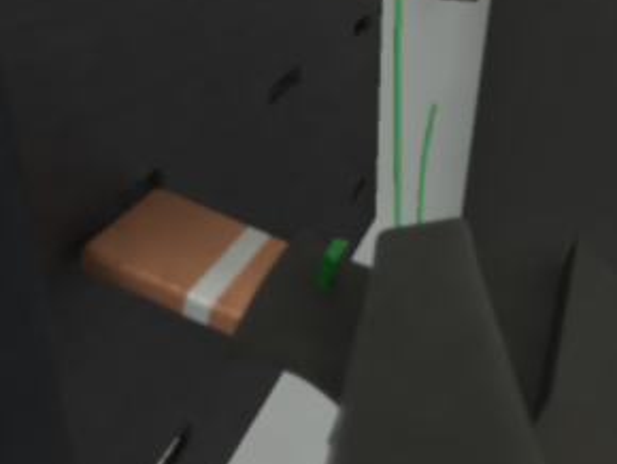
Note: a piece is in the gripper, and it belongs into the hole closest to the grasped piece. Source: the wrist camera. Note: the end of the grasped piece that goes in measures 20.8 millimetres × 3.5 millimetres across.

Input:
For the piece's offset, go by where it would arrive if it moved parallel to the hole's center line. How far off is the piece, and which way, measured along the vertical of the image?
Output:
3 mm toward the bottom

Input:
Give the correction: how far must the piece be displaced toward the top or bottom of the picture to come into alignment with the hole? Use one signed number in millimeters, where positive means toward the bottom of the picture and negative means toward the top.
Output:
-3 mm

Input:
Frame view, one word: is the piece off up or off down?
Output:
down

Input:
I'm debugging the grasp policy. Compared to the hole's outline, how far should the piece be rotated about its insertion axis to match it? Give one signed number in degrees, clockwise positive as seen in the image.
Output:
3°

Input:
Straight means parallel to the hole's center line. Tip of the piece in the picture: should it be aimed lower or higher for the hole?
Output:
lower

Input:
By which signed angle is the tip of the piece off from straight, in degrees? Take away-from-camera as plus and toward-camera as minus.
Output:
-6°

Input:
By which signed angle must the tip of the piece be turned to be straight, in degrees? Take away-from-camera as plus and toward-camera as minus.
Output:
+6°

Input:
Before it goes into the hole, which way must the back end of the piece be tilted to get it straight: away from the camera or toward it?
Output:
The back end must be tilted 6° toward the camera.

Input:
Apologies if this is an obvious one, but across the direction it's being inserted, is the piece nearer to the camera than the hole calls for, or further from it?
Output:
nearer

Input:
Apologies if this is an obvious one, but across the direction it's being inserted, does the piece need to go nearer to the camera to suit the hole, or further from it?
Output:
further
